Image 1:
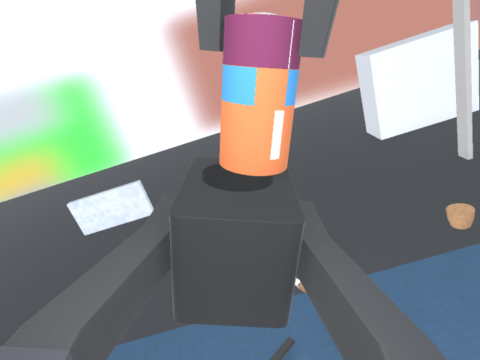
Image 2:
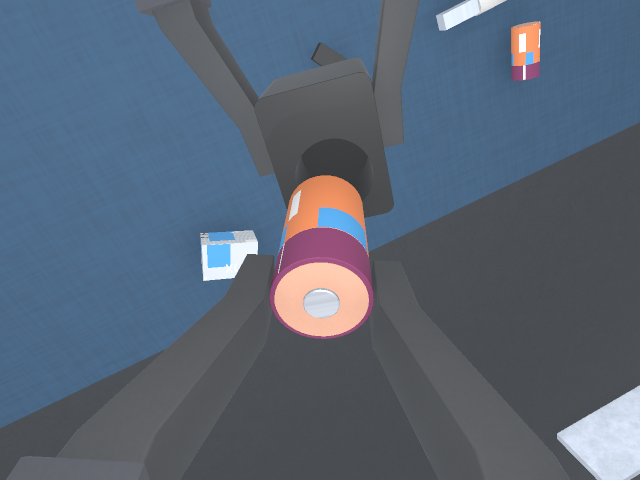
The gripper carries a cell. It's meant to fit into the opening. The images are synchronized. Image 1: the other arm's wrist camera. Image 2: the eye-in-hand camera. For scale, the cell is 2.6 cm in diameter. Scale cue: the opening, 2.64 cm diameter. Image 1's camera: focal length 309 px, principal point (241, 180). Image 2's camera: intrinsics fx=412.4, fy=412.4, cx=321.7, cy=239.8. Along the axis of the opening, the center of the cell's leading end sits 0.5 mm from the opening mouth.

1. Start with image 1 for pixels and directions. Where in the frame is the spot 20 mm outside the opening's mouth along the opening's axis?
(240, 119)
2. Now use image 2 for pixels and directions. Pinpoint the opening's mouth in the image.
(334, 177)
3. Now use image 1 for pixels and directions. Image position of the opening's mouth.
(237, 175)
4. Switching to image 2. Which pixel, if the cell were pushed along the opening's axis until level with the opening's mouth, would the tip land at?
(325, 208)
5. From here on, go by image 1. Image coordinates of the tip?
(253, 164)
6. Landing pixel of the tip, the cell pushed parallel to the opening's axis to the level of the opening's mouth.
(252, 165)
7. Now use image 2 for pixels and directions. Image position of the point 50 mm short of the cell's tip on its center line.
(321, 301)
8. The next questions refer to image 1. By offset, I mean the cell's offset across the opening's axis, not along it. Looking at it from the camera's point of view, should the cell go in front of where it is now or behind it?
front
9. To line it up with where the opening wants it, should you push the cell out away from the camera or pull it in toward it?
Pull in
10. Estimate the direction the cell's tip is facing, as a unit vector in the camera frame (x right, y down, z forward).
[-0.06, 0.93, 0.37]
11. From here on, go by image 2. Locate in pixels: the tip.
(325, 209)
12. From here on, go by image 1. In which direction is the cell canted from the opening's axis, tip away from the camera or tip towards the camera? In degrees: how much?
Towards, 2 degrees
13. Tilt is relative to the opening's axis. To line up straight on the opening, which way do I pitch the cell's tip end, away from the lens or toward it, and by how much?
Away from the lens, 2°
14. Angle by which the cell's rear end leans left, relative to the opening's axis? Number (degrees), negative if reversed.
0
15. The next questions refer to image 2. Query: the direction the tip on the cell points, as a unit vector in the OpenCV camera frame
[0.03, -0.52, 0.85]
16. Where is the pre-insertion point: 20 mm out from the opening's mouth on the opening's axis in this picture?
(333, 201)
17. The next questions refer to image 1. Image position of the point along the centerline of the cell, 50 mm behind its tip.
(264, 18)
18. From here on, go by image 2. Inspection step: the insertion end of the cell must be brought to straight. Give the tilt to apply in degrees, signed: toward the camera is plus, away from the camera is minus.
-2°
